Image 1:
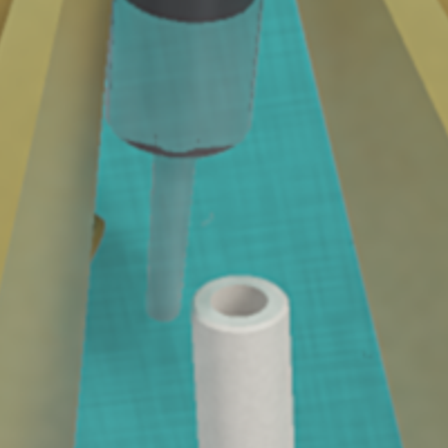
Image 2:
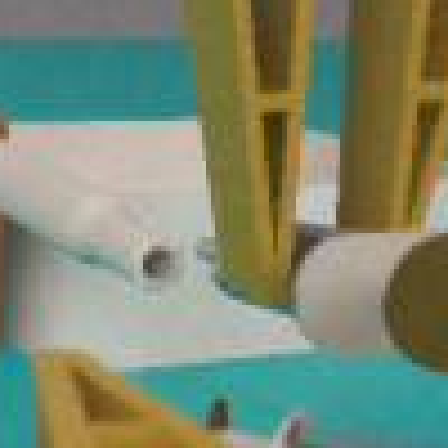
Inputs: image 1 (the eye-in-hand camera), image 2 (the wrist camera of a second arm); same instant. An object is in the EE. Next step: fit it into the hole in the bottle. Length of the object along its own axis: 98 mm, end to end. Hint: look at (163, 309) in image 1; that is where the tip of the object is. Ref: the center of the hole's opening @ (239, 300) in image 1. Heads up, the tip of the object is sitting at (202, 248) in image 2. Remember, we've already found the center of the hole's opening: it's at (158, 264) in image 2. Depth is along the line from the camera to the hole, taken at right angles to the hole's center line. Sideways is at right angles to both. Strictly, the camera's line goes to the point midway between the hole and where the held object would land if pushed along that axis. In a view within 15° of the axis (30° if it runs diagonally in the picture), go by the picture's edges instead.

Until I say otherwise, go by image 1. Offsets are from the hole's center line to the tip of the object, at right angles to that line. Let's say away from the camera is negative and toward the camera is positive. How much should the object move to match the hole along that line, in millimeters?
-2 mm
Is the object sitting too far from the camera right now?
No
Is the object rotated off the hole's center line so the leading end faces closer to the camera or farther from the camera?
farther
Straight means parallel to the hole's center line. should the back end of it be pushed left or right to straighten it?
left
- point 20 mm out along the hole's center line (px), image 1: (231, 130)
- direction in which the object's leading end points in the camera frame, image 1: [-0.04, 0.91, 0.42]
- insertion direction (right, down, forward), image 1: [0.07, 0.96, 0.27]
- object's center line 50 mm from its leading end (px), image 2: (307, 271)
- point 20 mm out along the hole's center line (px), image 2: (205, 291)
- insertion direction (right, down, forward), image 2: [-0.26, -0.33, 0.91]
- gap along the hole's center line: 1 mm
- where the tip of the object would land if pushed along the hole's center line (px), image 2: (200, 247)
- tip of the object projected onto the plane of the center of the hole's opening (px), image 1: (163, 316)
